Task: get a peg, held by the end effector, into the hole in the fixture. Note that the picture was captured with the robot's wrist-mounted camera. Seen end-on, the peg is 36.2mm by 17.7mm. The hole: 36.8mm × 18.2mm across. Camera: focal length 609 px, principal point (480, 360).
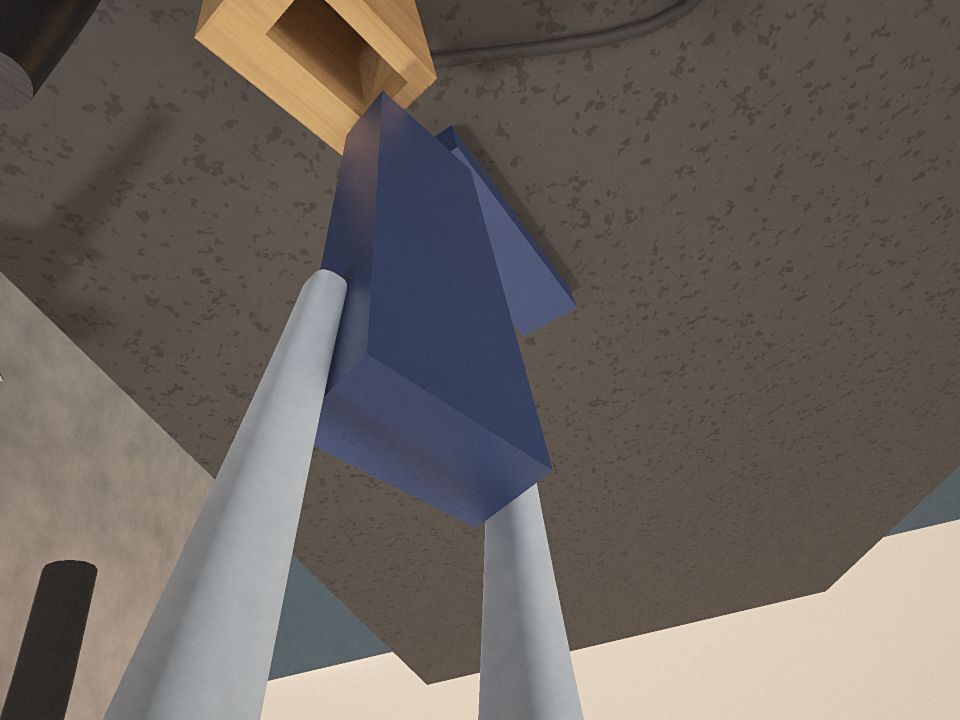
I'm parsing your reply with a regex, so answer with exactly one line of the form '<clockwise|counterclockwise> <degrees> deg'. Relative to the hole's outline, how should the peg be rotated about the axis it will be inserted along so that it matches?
clockwise 5 deg
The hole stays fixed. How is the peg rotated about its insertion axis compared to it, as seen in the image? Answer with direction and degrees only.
counterclockwise 5 degrees
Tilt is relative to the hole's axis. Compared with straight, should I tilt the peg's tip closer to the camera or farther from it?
Closer to the camera.
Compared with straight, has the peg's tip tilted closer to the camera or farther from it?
Farther from the camera.
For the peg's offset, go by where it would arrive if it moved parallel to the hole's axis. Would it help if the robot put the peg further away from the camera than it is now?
No
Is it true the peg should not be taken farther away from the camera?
Yes
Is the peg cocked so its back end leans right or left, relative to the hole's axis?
left
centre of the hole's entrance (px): (340, 59)
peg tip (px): (410, 152)
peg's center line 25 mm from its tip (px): (412, 182)
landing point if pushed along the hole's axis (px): (407, 141)
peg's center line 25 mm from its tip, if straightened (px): (420, 200)
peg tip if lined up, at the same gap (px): (341, 70)
